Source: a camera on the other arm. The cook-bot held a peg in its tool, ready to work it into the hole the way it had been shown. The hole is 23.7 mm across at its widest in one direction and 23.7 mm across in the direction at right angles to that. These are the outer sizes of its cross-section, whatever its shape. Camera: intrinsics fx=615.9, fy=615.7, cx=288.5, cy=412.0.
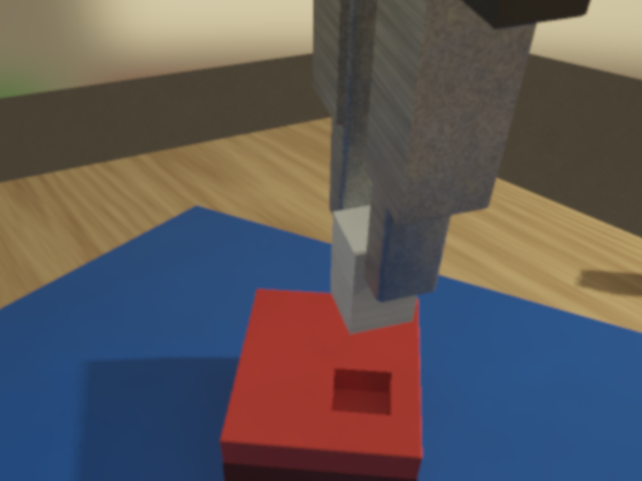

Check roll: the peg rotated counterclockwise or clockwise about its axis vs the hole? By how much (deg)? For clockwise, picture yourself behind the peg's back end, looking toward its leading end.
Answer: counterclockwise, 21°
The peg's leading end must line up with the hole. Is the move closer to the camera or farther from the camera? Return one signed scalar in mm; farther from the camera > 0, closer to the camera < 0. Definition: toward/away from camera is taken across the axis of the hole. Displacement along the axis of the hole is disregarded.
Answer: 0.1
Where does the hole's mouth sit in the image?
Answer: (361, 390)
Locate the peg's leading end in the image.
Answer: (370, 305)
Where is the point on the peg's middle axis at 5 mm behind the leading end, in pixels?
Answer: (371, 294)
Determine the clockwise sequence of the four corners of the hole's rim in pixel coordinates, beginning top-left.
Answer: (334, 368), (391, 372), (390, 415), (330, 410)
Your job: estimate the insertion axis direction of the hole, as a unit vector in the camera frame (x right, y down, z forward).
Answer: [0.02, 0.65, 0.76]
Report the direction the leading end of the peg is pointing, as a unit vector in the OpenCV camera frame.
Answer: [0.03, 0.61, 0.79]
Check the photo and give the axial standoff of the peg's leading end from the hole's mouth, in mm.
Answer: 44.3 mm
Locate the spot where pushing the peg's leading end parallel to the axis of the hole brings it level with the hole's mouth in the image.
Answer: (361, 391)
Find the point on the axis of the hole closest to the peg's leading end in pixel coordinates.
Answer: (370, 305)
